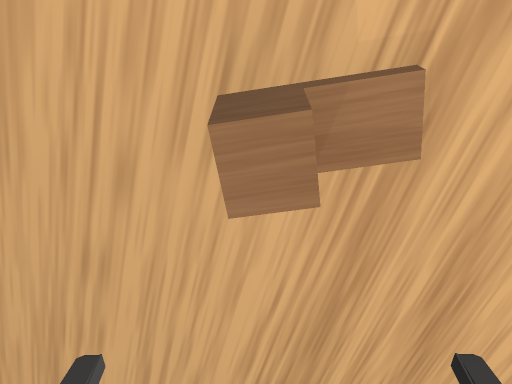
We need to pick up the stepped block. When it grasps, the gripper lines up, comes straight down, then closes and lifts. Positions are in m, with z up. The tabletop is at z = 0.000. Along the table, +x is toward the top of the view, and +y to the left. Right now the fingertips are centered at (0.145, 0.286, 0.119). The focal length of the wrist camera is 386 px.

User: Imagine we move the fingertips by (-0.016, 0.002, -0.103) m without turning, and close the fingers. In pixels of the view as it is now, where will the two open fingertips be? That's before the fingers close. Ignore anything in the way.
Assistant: (175, 209) and (353, 208)

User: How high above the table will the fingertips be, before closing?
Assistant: 0.016 m

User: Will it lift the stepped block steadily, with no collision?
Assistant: No

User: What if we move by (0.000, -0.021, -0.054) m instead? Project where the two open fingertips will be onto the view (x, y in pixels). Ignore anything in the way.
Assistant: (207, 240) and (446, 239)
